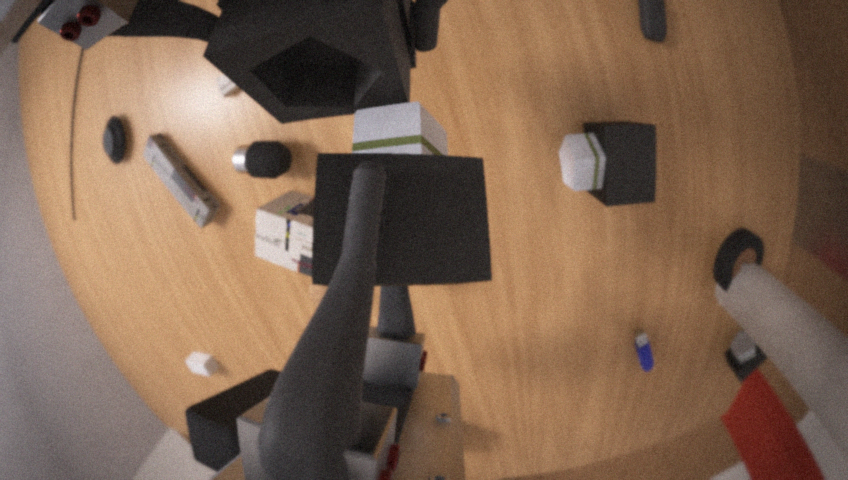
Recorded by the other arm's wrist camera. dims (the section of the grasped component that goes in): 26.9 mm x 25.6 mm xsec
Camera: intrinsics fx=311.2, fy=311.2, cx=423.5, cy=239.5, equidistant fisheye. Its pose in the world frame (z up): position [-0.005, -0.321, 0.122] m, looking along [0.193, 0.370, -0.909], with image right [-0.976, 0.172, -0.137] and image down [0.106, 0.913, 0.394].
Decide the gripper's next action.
Tilt the grasped component's tail end 4.4 degrees away from the camera, pivoting on its tip. Turn it 14.2 degrees counterclockwise, as seen from its tail end. Move the grasped component 22 mm left and 13 mm towards the camera. Then slide it straight in.
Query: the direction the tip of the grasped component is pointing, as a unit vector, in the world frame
[-0.04, -0.85, -0.53]
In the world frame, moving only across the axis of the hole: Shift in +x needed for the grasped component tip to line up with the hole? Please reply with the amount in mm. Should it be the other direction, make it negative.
14
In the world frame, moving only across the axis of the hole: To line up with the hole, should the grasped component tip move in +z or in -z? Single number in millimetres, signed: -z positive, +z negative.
-18
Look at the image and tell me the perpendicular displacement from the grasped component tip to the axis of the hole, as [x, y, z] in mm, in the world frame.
[14.5, -11.4, 18.3]
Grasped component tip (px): [397, 126]
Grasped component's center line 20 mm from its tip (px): [397, 193]
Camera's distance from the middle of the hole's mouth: 8.0 cm
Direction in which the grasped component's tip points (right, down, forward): [-0.03, -0.99, 0.16]
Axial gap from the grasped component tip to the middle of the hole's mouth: 5 mm
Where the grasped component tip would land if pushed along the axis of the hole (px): [397, 110]
